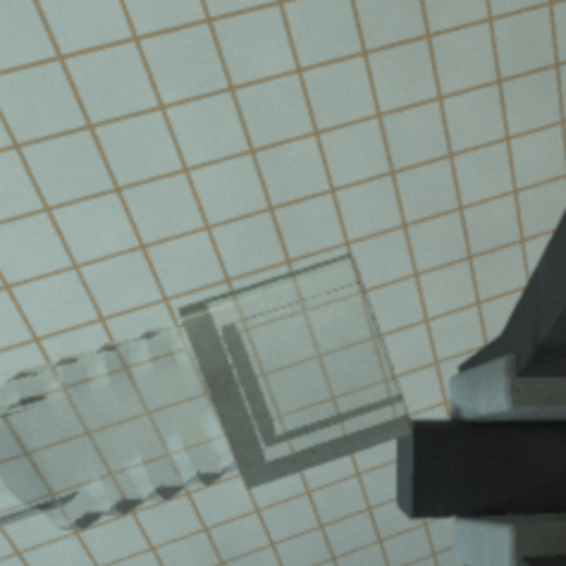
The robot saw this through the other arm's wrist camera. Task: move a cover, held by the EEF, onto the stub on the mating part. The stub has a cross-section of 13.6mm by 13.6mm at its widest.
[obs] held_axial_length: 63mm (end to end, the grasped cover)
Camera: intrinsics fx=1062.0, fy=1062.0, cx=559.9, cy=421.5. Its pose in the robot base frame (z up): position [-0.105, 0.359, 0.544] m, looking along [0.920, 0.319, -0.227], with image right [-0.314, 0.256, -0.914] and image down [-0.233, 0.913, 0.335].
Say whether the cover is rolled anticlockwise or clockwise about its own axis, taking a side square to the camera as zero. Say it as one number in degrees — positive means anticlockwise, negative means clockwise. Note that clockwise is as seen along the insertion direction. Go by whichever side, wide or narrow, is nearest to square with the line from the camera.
-3
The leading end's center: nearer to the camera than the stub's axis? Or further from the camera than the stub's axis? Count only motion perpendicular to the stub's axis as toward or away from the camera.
Nearer
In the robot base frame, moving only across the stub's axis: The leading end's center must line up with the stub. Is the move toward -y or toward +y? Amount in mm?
+y, 22 mm
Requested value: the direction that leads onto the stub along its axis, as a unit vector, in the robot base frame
[0.00, 0.33, -0.94]
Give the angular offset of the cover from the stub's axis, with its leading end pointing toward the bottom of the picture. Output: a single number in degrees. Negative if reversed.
-18
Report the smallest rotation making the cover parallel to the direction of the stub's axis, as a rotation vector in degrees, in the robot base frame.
[21, -6, -2]
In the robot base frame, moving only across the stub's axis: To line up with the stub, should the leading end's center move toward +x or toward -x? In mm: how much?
+x, 25 mm
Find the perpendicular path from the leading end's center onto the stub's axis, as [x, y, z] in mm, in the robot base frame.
[24.8, 22.0, 7.8]
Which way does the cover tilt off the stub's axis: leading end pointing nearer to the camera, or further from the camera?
Nearer
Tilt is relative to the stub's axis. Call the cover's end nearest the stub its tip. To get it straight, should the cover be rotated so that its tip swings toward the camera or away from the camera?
Away from the camera
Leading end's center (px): x=382, y=339
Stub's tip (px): x=403, y=468
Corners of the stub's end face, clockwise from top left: x=396, y=418, x=412, y=427, x=412, y=522, x=395, y=505
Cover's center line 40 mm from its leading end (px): x=51, y=449
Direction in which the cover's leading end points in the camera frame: [0.94, -0.33, 0.12]
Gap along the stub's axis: 8 mm
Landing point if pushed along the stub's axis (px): x=445, y=340
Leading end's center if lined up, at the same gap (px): x=351, y=469
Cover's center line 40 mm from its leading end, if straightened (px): x=11, y=334
